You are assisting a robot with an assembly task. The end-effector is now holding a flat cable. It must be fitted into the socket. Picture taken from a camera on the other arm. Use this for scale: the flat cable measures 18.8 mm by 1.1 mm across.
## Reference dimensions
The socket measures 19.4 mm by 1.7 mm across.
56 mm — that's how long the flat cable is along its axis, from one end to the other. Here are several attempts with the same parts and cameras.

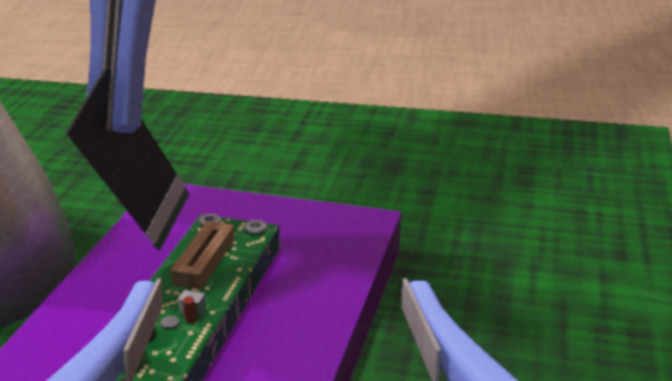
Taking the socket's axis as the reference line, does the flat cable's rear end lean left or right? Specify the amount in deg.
left, 16°
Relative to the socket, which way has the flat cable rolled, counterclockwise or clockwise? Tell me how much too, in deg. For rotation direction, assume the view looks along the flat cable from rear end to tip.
clockwise, 10°
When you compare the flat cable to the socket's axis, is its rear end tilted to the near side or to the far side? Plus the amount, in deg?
near side, 27°
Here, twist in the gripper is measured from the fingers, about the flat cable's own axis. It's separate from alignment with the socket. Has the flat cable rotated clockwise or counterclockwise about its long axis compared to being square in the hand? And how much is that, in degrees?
clockwise, 2°
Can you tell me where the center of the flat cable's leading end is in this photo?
(173, 221)
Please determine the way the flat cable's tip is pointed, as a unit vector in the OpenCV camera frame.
[0.23, 0.45, 0.86]
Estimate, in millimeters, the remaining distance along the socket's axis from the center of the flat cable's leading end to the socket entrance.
6.8 mm

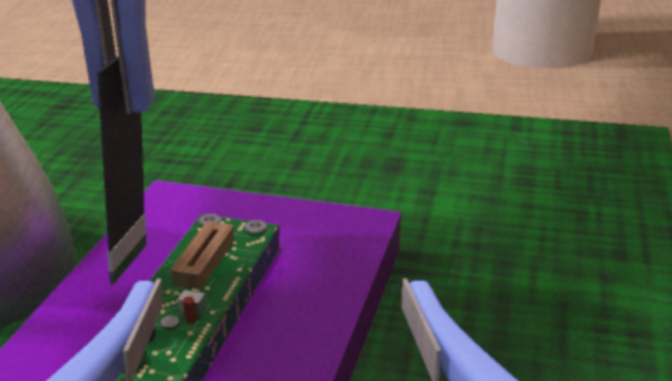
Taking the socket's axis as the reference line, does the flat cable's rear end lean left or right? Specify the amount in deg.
right, 5°
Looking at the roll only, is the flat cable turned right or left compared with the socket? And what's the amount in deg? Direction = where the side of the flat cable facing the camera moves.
0°
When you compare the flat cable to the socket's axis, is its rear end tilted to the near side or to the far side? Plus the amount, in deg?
near side, 3°
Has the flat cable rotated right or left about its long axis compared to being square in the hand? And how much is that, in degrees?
left, 12°
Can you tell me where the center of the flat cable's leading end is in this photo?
(128, 263)
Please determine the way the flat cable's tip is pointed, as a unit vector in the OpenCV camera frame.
[-0.06, 0.82, 0.57]
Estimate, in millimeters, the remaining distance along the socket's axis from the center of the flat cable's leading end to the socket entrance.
7.3 mm

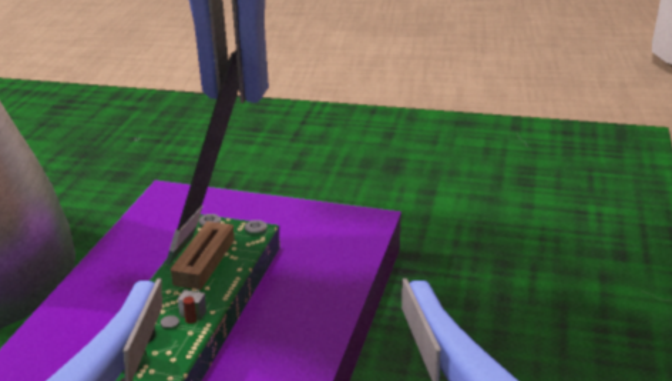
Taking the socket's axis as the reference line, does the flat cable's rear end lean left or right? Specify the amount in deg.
right, 21°
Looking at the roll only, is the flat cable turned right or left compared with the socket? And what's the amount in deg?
right, 4°
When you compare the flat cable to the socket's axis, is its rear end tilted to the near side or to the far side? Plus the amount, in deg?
far side, 3°
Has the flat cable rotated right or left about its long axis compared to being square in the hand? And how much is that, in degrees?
right, 6°
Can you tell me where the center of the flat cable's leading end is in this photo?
(179, 250)
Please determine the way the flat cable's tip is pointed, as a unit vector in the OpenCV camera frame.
[-0.32, 0.84, 0.44]
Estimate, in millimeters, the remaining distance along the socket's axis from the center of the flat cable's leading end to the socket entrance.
7.7 mm

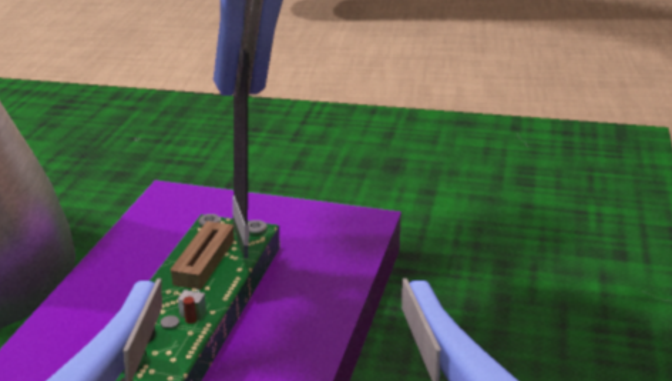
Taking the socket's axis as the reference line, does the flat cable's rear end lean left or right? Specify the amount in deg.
right, 4°
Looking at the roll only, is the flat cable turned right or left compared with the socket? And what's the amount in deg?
right, 30°
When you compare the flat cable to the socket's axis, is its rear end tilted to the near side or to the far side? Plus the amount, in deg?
far side, 4°
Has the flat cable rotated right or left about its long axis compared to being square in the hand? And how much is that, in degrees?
left, 8°
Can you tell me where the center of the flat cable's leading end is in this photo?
(240, 242)
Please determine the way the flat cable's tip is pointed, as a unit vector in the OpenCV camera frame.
[-0.02, 0.87, 0.49]
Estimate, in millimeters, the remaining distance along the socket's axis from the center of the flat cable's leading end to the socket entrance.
0.7 mm

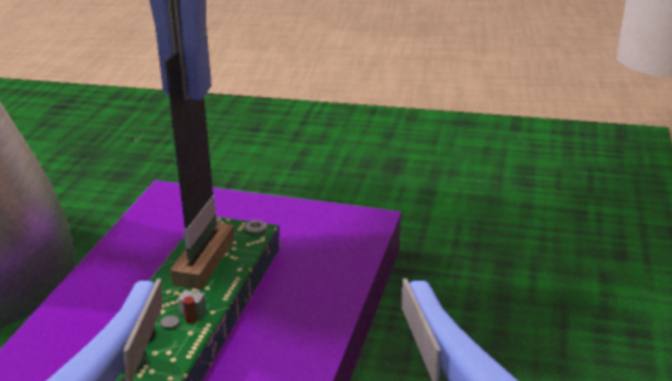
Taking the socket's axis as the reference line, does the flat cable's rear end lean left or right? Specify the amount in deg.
0°
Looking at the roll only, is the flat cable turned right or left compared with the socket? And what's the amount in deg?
0°
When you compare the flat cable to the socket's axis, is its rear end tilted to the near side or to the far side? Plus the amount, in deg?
0°
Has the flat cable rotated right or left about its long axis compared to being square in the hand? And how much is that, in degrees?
0°
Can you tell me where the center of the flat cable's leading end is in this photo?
(202, 242)
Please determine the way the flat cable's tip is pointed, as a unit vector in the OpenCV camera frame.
[0.04, 0.84, 0.55]
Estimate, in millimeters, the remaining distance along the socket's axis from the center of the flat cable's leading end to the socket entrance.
1.3 mm
